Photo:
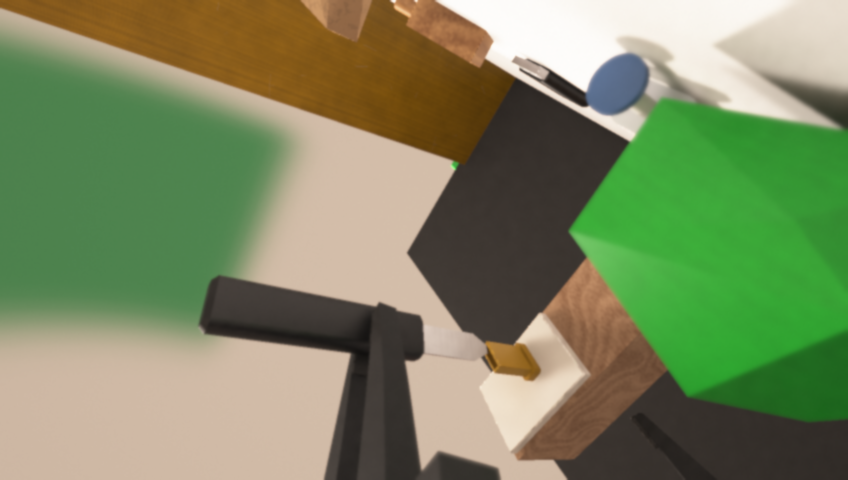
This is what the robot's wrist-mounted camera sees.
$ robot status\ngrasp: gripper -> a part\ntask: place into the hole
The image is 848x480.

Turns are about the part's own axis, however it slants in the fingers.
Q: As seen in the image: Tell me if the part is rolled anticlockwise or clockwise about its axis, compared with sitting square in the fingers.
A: clockwise
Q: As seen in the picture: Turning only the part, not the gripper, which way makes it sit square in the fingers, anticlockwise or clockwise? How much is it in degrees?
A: anticlockwise, 26 deg
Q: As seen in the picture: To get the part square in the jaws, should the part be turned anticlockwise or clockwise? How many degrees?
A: anticlockwise, 26 deg
